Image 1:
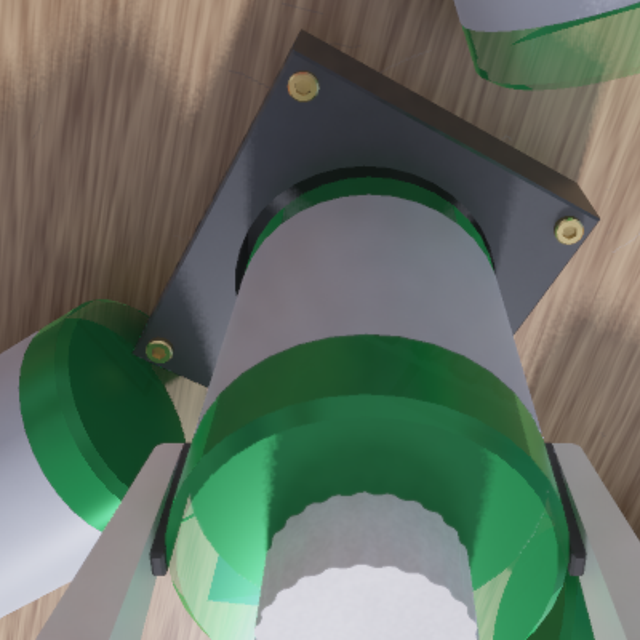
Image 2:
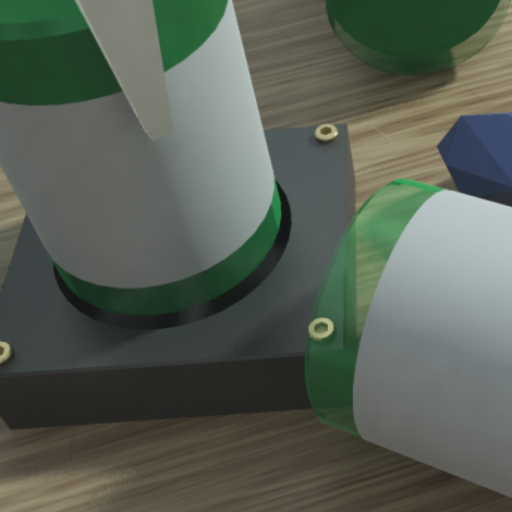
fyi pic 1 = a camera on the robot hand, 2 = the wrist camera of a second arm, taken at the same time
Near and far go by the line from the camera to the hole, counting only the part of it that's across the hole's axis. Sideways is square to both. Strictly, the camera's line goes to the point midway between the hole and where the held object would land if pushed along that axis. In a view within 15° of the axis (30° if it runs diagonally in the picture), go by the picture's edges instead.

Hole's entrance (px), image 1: [365, 288]
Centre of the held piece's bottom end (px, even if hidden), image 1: [369, 288]
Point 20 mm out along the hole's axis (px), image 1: [365, 334]
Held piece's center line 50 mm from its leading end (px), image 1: [368, 426]
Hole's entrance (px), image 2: [172, 233]
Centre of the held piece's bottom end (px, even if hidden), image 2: [170, 230]
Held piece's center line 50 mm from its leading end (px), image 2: [110, 73]
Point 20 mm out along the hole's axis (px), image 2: [151, 176]
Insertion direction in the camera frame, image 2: [0.09, 0.65, 0.75]
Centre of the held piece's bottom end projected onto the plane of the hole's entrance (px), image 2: [170, 231]
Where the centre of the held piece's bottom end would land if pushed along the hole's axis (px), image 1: [369, 287]
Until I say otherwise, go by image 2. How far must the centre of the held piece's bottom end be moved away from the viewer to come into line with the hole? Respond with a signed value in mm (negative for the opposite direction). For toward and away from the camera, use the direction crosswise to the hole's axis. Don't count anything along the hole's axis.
-1
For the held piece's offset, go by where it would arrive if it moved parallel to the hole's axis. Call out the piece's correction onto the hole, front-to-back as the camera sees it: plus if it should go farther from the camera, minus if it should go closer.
-1 mm
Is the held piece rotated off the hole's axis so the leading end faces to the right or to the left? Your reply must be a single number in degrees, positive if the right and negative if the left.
0
